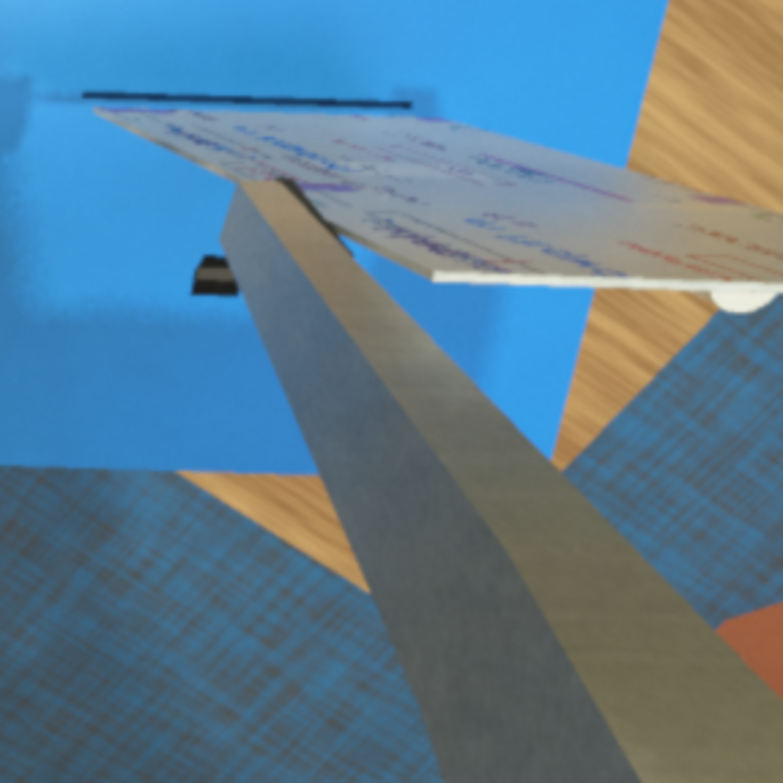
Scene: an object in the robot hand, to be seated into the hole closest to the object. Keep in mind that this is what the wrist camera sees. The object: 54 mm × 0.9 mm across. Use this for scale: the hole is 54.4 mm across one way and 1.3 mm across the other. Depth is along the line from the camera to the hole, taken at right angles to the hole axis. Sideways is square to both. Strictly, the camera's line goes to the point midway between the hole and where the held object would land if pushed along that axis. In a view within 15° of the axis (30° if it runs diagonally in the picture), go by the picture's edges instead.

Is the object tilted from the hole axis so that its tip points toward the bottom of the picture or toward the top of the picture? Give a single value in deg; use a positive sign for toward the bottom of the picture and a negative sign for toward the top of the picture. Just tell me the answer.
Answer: 5
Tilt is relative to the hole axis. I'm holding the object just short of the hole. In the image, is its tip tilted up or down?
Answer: Down
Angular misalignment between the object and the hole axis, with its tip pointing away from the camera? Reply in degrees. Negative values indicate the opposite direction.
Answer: 4
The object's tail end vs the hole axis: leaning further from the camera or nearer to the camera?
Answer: Nearer
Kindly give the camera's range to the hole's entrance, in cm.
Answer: 22.3 cm
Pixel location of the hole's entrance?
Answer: (247, 100)
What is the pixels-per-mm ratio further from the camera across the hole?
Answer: 5.7
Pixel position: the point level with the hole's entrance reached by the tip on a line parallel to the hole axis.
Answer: (236, 97)
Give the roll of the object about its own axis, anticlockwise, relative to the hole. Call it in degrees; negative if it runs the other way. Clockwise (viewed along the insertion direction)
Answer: 0
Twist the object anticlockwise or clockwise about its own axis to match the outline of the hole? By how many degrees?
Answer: 0 degrees
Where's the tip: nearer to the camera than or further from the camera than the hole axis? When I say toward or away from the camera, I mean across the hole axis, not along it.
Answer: Nearer
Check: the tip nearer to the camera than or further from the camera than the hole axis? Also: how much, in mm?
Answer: 1.7 mm nearer
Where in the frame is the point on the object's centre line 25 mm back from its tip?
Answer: (355, 146)
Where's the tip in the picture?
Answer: (265, 115)
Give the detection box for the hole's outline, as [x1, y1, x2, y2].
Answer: [88, 91, 406, 108]
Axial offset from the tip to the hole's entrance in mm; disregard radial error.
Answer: 9.7 mm
